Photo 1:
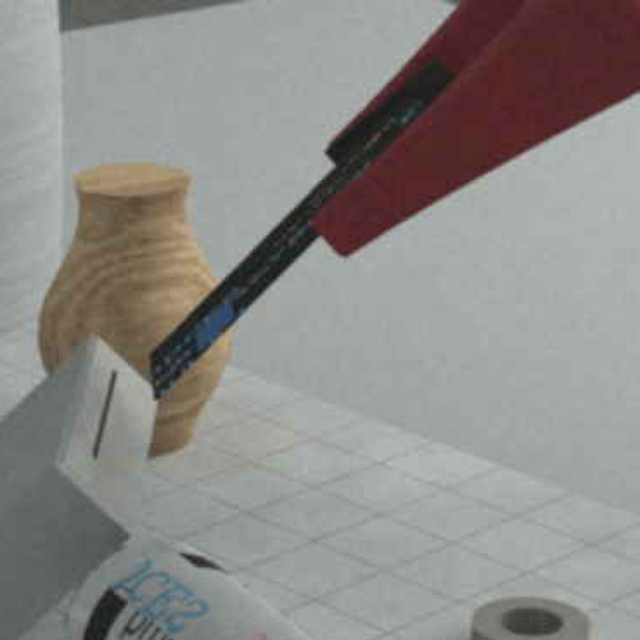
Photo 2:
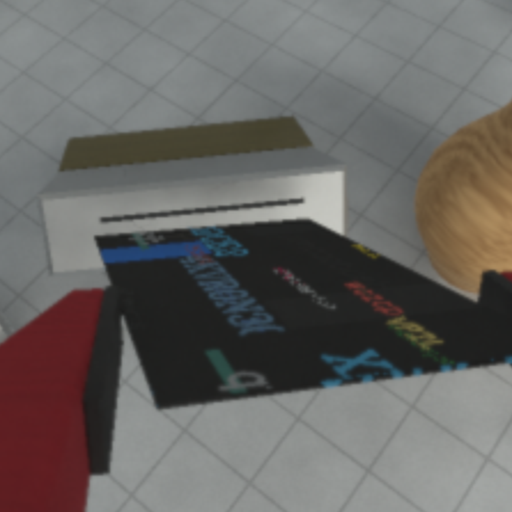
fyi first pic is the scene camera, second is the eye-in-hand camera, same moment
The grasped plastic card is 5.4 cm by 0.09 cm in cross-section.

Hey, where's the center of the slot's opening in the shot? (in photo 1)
(105, 412)
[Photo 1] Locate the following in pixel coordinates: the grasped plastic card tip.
(152, 377)
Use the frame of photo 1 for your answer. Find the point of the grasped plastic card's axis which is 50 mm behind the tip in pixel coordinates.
(308, 219)
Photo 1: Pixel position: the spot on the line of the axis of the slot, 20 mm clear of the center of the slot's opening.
(166, 355)
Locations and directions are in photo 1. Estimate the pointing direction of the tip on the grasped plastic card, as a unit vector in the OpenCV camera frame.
[-0.69, 0.70, 0.16]
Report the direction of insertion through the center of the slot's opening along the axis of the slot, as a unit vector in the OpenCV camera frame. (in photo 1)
[-0.68, 0.65, 0.33]
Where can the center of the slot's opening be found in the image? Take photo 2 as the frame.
(201, 210)
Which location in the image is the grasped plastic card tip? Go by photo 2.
(203, 228)
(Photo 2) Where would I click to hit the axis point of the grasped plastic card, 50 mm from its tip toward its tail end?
(274, 289)
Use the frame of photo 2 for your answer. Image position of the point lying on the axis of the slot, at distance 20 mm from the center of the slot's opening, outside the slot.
(206, 228)
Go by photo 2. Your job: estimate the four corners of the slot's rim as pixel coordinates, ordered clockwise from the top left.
(102, 217), (300, 198), (300, 203), (103, 222)
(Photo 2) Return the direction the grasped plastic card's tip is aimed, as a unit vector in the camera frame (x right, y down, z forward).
[-0.19, -0.28, 0.94]
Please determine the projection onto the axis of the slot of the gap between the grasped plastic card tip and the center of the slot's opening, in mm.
14.0 mm
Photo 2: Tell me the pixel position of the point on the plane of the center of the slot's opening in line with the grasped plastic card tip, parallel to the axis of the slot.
(200, 216)
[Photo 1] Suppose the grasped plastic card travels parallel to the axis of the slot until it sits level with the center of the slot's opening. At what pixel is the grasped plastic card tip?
(109, 417)
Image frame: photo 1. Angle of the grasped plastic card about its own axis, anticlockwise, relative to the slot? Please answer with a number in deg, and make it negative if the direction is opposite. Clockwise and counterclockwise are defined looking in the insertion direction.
-3
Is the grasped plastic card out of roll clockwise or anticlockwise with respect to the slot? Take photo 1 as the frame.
Clockwise
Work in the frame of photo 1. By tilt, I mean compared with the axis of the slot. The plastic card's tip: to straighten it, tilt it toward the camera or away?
Away, by 10°.
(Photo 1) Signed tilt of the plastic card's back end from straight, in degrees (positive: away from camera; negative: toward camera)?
+10°
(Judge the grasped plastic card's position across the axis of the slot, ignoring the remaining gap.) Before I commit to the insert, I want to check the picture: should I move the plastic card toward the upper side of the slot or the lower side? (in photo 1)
Move it toward the upper side in the picture.
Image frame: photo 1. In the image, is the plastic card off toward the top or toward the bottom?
Bottom
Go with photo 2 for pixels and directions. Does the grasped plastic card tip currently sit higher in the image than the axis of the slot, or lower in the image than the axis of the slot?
Lower
